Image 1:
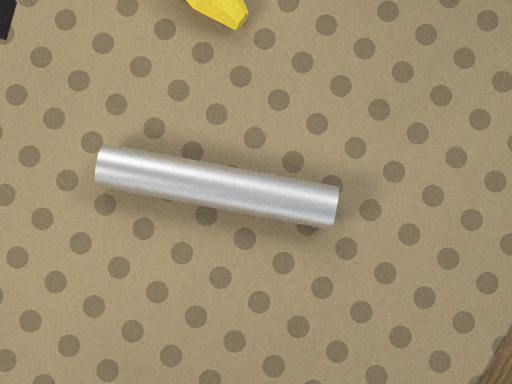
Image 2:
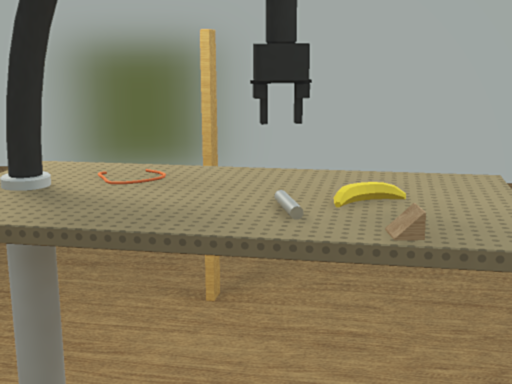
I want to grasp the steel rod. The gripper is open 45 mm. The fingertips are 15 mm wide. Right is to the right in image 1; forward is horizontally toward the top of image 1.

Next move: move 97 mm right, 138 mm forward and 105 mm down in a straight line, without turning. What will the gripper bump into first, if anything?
Nothing
